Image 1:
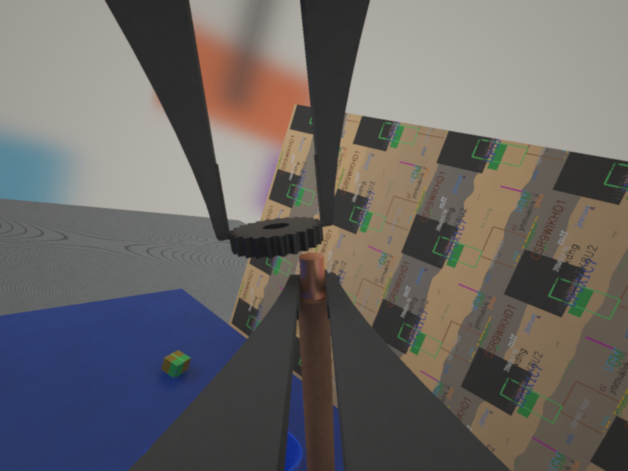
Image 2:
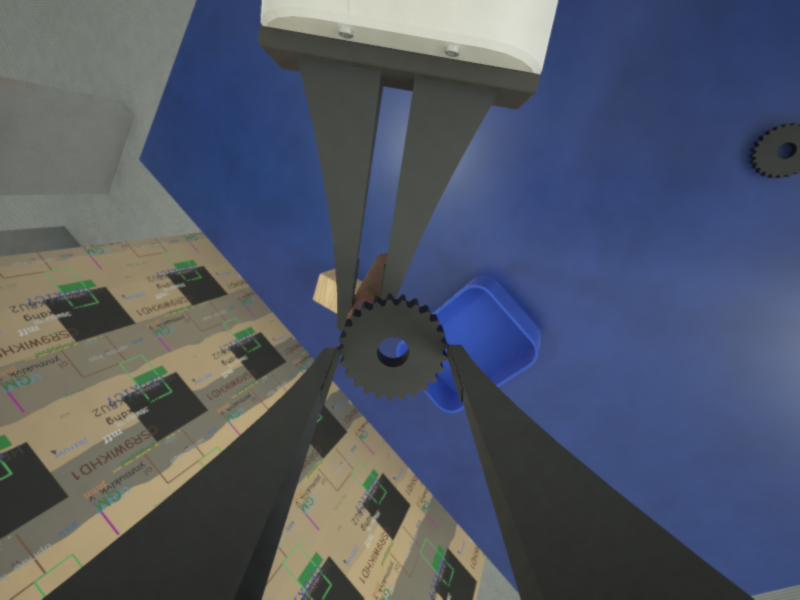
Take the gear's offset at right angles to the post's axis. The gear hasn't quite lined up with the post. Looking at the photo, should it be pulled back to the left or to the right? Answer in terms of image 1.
It should be pulled back to the right.

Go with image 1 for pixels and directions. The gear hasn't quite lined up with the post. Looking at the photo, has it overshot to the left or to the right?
It has overshot to the left.

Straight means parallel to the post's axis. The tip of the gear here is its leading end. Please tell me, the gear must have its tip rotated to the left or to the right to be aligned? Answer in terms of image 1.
To the left.

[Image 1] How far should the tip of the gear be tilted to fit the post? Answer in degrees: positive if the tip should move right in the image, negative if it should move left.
-3°

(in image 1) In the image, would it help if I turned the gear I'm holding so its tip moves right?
No

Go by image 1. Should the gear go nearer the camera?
Yes

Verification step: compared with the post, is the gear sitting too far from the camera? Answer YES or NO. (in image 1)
YES

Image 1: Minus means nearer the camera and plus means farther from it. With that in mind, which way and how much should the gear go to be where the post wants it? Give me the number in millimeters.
-5.2 mm
